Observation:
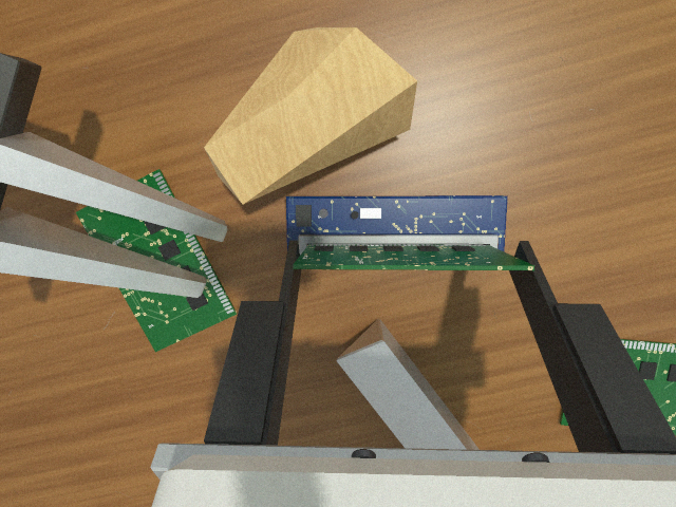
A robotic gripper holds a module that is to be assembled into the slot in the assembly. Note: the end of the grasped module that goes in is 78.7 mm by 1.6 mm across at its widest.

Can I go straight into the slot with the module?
Yes. It's lined up and straight, so guide it straight in.
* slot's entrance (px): [397, 246]
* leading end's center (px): [397, 246]
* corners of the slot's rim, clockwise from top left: [309, 243], [487, 244], [486, 249], [309, 249]
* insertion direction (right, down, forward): [0.04, -0.16, 0.99]
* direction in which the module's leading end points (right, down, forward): [0.04, -0.16, 0.99]
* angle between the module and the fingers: 33 degrees
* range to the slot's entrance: 18.6 cm
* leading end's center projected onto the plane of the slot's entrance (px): [397, 246]
